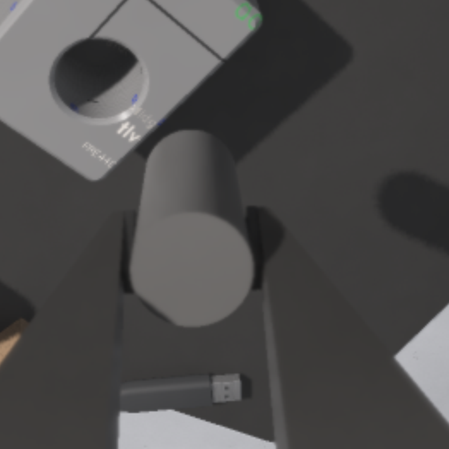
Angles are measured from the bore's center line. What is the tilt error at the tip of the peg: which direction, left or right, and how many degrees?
Right, 4°
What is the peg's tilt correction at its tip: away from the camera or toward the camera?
The tip needs 21° toward the camera.
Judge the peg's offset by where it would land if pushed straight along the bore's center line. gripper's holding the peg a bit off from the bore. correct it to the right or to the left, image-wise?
to the left
